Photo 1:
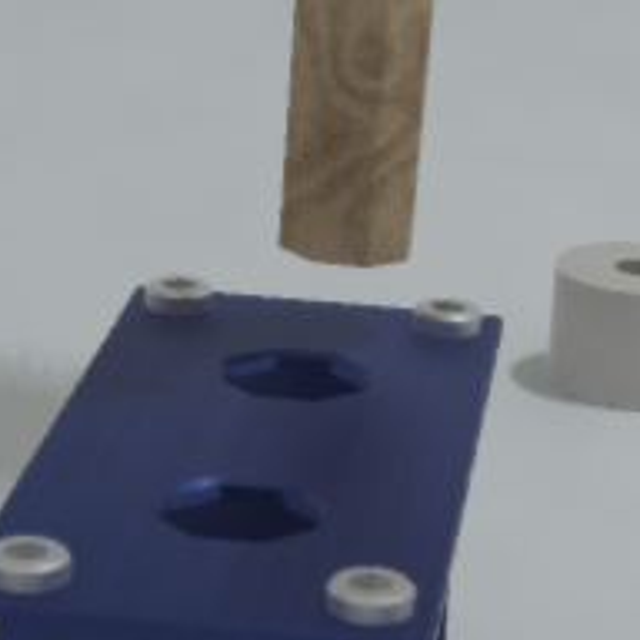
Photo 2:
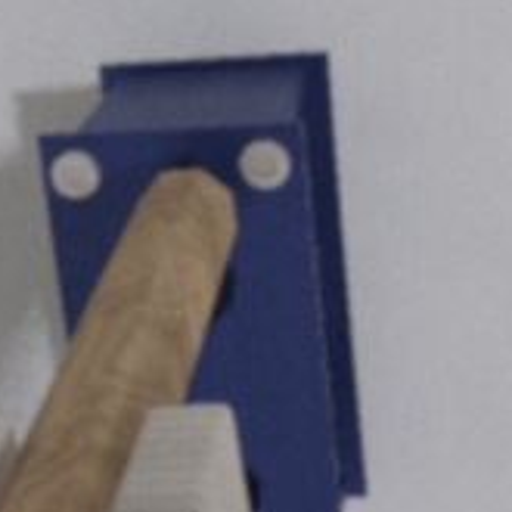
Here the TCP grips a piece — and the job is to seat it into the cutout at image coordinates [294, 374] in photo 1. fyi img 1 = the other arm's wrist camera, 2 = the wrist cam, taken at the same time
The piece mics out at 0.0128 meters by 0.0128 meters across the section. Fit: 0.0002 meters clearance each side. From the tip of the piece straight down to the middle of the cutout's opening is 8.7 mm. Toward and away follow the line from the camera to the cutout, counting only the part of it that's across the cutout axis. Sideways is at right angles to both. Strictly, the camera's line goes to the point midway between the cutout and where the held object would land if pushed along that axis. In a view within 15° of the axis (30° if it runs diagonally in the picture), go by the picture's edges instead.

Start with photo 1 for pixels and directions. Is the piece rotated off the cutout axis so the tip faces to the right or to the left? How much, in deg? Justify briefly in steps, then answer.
Tip at [345, 246]
10 mm back along its center line: [353, 144]
If it were straight, that would be at [350, 144]
The difference has a component of 3.5 px to the right
At about 10.31 px/mm, that's 3.5 / 10.31 = 0.3 mm
Its back end leans asin(0.3 / 10) = 2° that way, so its tip points to the left
Answer: 2° left
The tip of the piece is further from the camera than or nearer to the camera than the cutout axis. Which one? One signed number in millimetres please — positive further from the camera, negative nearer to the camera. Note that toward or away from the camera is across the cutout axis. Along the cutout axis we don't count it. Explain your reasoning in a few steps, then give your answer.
Photo 1: tip at [345, 246], cutout at [294, 374]
Photo 2: tip at [188, 214], cutout at [189, 285]
Let g be the gap along the axis, d the offset away from photo 1's camera, and s the offset to the right in photo 1
s ≈ 4.4 mm
In photo 1 it looks 12.5 mm out along the axis: 0.94 g + 0.33 d = 12.5
In photo 2 it looks -8.8 mm out along the axis: 0.41 g - 0.75 d - 0.53 s = -8.8
Solving: g = 8.6 mm, d = 13.3 mm
Answer: 13.3
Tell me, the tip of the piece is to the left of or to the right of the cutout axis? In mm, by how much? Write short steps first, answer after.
Tip at [345, 246], cutout at [294, 374]
Gap along the axis ≈ 8.7 mm
Pushed straight in, it lands at [341, 331]
Its miss has a component of 45.1 px to the right
Scale that way ≈ 10.18 px/mm
Offset = 45.1 / 10.18 = 4.4 mm
Answer: 4.4 mm right
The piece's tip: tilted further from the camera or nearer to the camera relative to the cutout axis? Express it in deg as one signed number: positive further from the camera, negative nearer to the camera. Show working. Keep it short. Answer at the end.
Tip at [345, 246]
10 mm back along its center line: [353, 144]
If it were straight, that would be at [350, 144]
The difference has a component of 0.1 px nearer to the camera
At about 2.69 px/mm, that's 0.1 / 2.69 = 0.0 mm
Its back end leans asin(0.0 / 10) = 0° that way
Answer: 0
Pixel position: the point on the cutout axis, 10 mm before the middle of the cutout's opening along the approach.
[298, 271]
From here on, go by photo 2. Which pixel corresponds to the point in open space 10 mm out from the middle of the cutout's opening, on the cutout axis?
[177, 312]
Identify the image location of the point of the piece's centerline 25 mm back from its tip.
[161, 281]
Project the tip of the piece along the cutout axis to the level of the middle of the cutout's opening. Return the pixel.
[198, 194]
